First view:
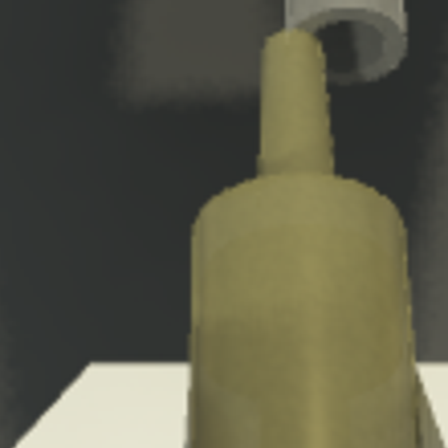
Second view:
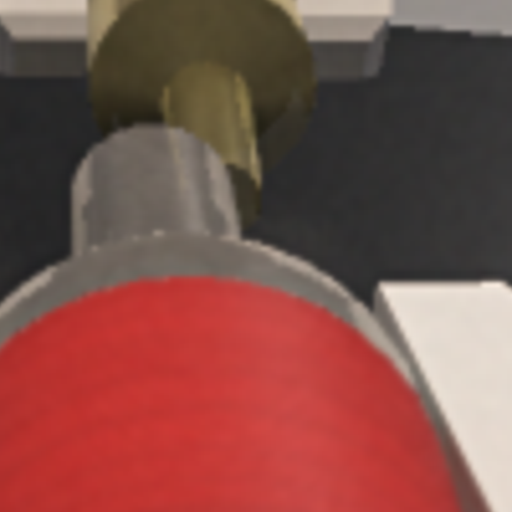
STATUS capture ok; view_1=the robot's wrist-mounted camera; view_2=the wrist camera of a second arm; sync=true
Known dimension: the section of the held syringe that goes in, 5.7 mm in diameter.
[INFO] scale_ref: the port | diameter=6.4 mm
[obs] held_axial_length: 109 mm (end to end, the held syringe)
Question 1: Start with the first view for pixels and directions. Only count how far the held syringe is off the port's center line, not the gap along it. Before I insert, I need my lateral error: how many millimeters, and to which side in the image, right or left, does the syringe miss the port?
4.1 mm, left

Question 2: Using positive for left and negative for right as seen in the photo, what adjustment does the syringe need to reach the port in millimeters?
-4.1 mm

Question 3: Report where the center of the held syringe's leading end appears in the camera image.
[293, 48]

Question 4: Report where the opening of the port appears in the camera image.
[346, 46]

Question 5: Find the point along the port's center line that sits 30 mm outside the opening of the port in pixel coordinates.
[365, 397]

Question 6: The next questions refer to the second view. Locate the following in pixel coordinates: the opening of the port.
[152, 200]

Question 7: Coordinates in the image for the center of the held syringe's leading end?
[223, 200]

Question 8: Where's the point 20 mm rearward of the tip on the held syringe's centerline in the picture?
[200, 70]

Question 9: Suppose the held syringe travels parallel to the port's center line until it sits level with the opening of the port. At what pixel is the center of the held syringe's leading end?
[223, 201]

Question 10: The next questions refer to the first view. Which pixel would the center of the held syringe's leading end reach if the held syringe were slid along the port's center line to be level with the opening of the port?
[293, 47]
